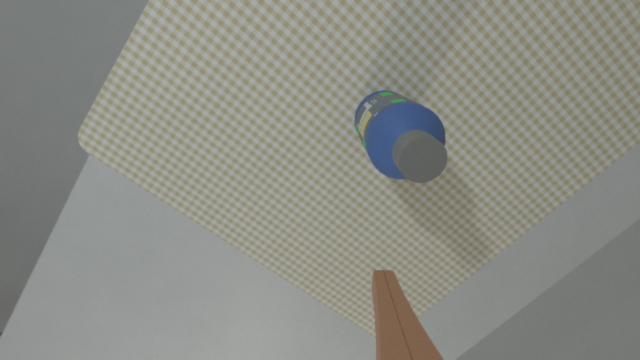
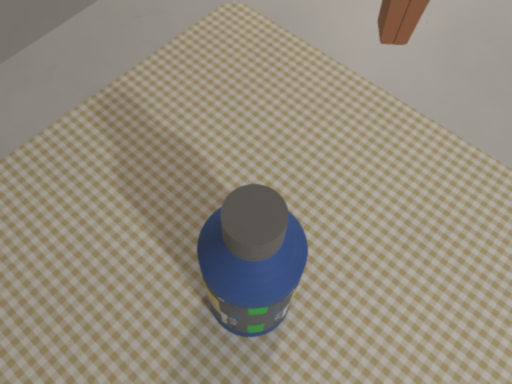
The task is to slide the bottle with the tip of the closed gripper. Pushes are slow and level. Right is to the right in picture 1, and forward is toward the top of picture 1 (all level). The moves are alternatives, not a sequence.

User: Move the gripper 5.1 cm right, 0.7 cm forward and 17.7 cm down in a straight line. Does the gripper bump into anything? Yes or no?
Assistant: Yes

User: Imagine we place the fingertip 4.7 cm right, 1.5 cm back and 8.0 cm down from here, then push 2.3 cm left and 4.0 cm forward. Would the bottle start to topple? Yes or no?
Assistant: Yes

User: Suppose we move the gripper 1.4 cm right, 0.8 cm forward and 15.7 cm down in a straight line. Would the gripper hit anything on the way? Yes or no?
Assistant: Yes

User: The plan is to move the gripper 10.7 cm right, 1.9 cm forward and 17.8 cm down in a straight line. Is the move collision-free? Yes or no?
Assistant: No
